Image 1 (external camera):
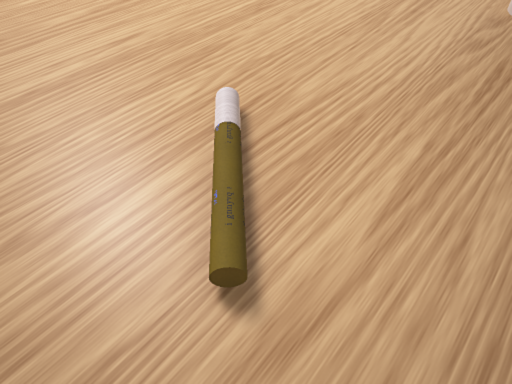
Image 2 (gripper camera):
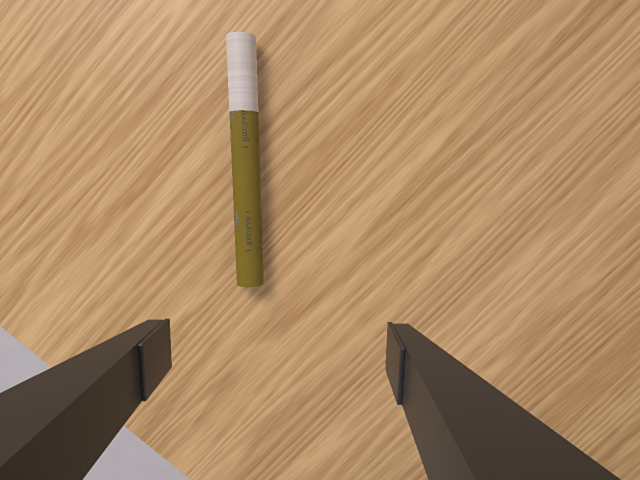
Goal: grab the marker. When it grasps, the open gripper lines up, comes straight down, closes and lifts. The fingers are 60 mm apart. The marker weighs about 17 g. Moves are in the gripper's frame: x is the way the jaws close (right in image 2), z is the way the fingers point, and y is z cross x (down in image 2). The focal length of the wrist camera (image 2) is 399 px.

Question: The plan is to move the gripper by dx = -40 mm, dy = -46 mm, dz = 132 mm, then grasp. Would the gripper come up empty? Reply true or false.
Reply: false

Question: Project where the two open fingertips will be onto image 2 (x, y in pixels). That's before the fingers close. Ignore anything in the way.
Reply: [180, 174] and [283, 176]
